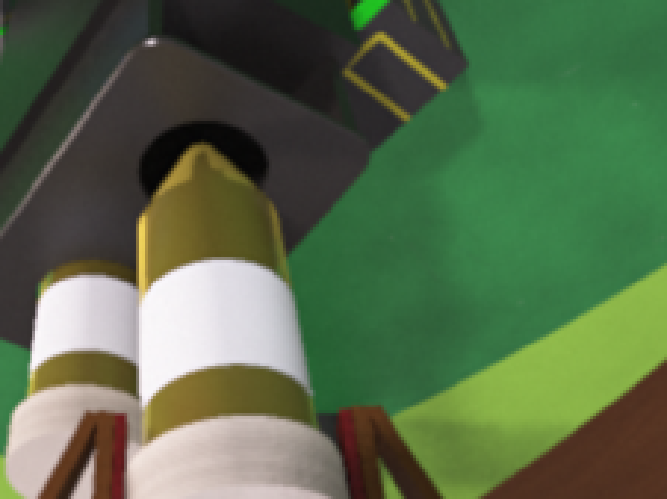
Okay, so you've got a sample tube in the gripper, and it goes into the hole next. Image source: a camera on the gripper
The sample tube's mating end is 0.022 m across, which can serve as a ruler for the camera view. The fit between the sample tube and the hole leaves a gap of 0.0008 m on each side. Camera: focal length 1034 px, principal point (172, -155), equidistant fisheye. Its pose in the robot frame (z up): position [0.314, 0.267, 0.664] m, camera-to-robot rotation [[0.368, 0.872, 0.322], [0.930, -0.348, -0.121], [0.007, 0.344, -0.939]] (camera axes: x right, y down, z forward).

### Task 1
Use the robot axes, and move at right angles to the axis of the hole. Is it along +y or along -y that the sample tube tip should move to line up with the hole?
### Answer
-y
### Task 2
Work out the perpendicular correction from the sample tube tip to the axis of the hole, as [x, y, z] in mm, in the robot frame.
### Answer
[7.0, -2.1, 0.0]
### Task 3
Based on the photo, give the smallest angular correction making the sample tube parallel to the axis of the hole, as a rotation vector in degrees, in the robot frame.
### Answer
[2, 0, 0]
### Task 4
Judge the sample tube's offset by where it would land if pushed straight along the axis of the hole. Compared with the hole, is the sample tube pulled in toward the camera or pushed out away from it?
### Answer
Pulled in
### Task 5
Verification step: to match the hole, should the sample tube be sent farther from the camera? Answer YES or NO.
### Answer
YES
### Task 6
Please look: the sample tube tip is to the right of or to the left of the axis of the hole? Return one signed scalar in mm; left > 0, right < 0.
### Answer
0.2
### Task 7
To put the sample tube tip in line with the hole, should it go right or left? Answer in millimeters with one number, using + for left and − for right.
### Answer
-0.2
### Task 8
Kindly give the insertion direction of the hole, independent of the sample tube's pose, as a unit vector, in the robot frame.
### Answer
[0.00, 0.00, -1.00]
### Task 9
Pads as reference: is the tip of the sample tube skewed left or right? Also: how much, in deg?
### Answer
left, 2 degrees
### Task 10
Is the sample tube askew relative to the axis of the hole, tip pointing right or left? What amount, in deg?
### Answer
left, 2 degrees
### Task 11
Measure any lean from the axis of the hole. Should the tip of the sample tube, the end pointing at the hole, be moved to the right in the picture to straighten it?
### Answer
Yes
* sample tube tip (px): (201, 156)
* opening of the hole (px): (203, 173)
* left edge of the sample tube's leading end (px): (185, 157)
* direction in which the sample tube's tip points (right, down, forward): [-0.04, -0.34, 0.94]
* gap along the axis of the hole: 4.5 mm
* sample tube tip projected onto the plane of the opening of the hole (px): (200, 141)
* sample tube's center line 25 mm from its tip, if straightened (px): (206, 253)
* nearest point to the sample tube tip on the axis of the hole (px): (204, 188)
